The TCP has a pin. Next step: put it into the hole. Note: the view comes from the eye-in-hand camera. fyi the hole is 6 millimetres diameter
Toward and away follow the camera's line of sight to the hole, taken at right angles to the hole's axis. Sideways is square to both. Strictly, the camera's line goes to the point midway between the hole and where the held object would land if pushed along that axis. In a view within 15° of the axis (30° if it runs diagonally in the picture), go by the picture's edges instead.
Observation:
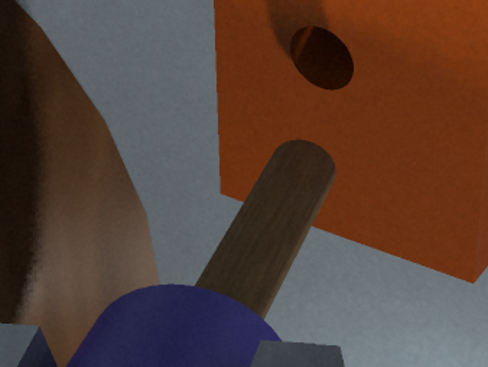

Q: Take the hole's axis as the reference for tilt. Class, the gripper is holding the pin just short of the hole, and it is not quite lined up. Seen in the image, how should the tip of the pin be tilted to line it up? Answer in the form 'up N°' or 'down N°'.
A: down 9.4°
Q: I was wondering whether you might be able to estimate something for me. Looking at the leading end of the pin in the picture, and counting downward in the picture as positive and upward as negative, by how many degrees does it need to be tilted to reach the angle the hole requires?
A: +9.4°
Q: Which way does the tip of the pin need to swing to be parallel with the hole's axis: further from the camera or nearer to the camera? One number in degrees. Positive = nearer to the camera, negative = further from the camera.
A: +13.0
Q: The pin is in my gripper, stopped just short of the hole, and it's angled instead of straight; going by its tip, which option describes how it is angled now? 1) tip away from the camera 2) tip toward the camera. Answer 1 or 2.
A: 1
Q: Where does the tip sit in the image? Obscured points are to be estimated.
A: x=305, y=163
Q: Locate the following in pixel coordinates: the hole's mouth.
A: x=321, y=58
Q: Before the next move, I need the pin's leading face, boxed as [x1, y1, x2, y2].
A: [281, 142, 329, 184]
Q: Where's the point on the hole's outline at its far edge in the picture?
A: x=302, y=76
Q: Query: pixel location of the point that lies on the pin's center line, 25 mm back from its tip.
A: x=202, y=351
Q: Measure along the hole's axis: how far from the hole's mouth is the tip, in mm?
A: 7 mm
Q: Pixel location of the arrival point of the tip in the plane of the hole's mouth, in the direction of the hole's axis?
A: x=349, y=122
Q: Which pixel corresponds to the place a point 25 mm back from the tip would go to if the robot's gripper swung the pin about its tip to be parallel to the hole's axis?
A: x=110, y=350
